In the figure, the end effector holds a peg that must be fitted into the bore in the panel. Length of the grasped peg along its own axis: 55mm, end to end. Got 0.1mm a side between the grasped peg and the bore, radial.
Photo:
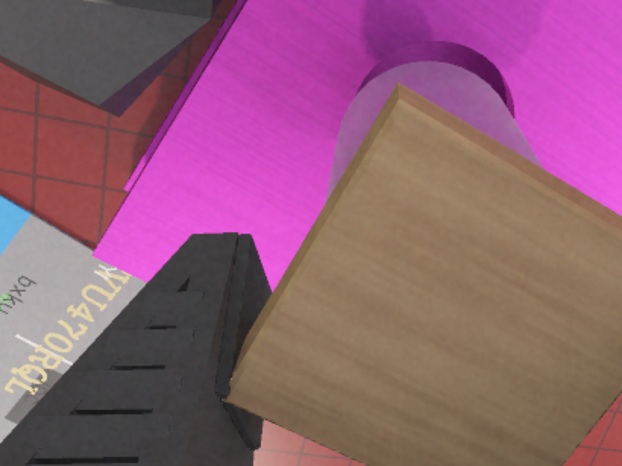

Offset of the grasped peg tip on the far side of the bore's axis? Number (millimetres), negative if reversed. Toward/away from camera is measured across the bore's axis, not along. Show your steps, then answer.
Tip at (427, 152), bore at (433, 123)
Gap along the axis ≈ 12.0 mm
Pushed straight in, it lands at (417, 122)
Its miss has a component of 6.5 px nearer to the camera
Scale that way ≈ 5.99 px/mm
Offset = 6.5 / 5.99 = 1.1 mm
So: -1.1
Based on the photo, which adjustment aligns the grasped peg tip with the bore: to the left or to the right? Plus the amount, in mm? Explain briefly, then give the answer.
Tip at (427, 152), bore at (433, 123)
Gap along the axis ≈ 12.0 mm
Pushed straight in, it lands at (417, 122)
Its miss has a component of 14.4 px to the left
Scale that way ≈ 6.39 px/mm
Offset = 14.4 / 6.39 = 2.3 mm
So: right, 2.3 mm
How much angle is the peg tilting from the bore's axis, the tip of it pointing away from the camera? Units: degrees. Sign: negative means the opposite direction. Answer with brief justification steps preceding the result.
Tip at (427, 152)
50 mm back along its center line: (457, 317)
If it were straight, that would be at (495, 368)
The difference has a component of 57.6 px nearer to the camera
At about 9.08 px/mm, that's 57.6 / 9.08 = 6.3 mm
Its tail end leans asin(6.3 / 50) = 7° that way, so its tip points further from the camera
So: 7
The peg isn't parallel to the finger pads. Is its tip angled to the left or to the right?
left
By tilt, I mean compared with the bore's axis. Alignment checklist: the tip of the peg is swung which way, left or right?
right
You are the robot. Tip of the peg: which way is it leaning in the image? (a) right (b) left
a
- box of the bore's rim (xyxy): [350, 41, 514, 198]
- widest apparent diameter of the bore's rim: 166 px
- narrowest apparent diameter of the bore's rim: 155 px
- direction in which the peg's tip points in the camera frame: [-0.05, -0.40, 0.92]
